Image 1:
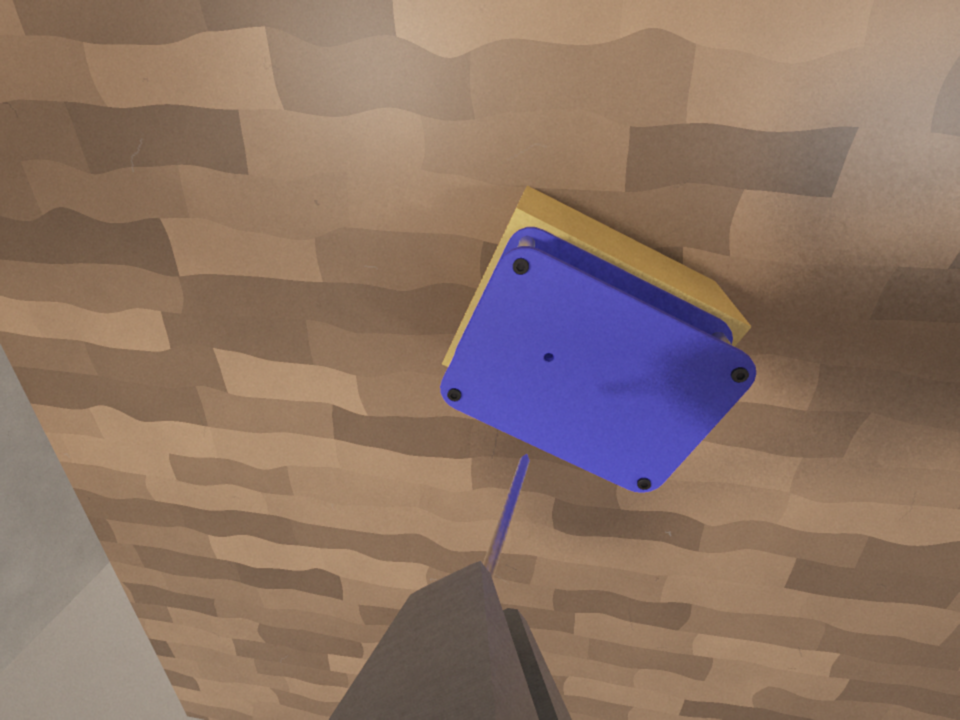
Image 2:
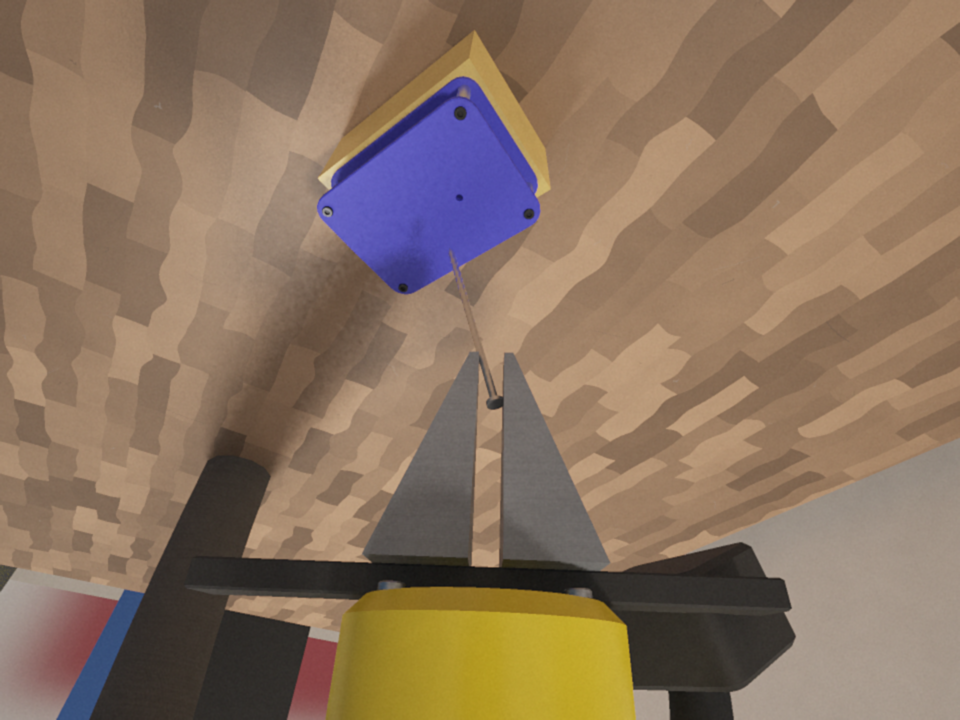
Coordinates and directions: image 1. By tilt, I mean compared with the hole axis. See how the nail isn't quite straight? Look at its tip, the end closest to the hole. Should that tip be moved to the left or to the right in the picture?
Left
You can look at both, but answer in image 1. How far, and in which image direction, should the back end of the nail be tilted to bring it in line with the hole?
5° to the right
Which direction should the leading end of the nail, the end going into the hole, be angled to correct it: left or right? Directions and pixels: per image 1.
left
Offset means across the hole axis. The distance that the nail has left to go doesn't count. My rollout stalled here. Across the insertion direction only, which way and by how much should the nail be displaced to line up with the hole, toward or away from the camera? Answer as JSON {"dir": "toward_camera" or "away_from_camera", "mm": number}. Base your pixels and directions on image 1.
{"dir": "toward_camera", "mm": 2.3}
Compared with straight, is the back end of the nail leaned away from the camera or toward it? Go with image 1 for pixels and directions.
Toward the camera
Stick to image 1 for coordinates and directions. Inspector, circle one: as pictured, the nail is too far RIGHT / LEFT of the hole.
Left
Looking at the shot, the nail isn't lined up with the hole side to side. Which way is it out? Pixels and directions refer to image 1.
Left
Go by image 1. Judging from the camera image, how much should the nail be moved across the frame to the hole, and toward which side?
3.3 mm toward the right
